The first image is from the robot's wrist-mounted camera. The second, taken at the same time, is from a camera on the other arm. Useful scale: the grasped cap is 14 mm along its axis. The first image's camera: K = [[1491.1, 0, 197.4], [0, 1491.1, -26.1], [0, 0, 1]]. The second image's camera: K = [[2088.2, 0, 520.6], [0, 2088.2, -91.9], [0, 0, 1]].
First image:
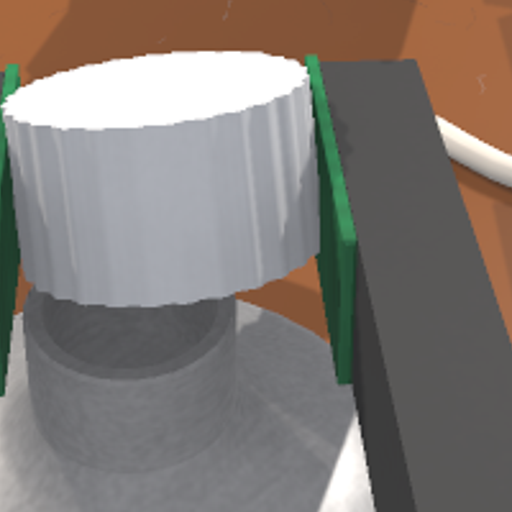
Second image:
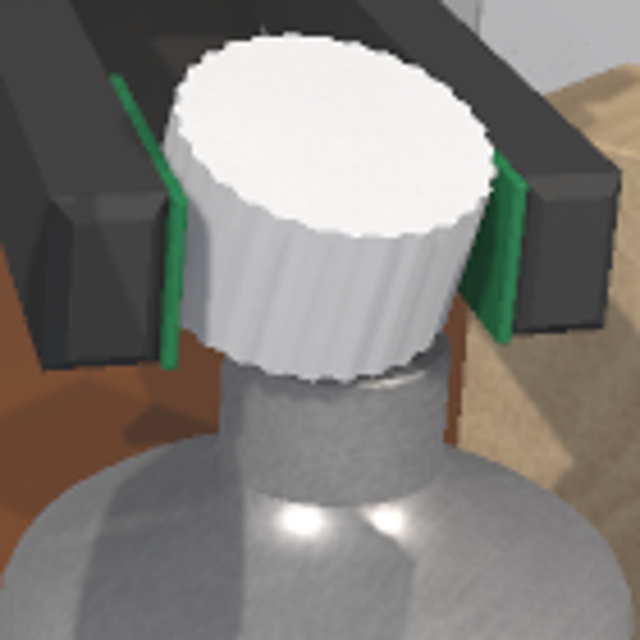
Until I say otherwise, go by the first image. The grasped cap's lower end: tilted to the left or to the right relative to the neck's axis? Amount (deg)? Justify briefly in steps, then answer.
Lower end at (173, 248)
10 mm back along its center line: (160, 131)
If it were straight, that would be at (170, 150)
The difference has a component of 9.2 px to the left
At about 12.44 px/mm, that's 9.2 / 12.44 = 0.7 mm
Its top leans asin(0.7 / 10) = 4° that way, so its lower end points to the right
=> 4° right

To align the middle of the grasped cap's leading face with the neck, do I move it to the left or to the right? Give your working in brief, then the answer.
Lower end at (173, 248), neck at (129, 305)
Gap along the axis ≈ 6.0 mm
Pushed straight on, it lands at (174, 304)
Its miss has a component of 45.3 px to the right
Scale that way ≈ 11.84 px/mm
Offset = 45.3 / 11.84 = 3.8 mm
=> left

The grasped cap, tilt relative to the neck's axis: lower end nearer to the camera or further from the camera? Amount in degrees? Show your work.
If it were straight, the grasped cap would be seen about 50° from end-on
It's seen about 71° from end-on
Its top leans 71 - 50 = 21° further from the camera, so its lower end points nearer to the camera
=> 21° nearer
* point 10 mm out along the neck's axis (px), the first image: (125, 211)
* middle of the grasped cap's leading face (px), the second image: (296, 268)
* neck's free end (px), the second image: (338, 336)
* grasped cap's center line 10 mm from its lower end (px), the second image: (326, 169)
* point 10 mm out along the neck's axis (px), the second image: (347, 218)
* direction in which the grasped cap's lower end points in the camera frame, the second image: [-0.27, 0.84, 0.47]
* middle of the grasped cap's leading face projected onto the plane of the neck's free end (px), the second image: (292, 340)

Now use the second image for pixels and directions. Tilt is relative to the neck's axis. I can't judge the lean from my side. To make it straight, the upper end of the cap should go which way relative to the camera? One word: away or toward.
away

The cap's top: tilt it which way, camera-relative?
Away from the camera.
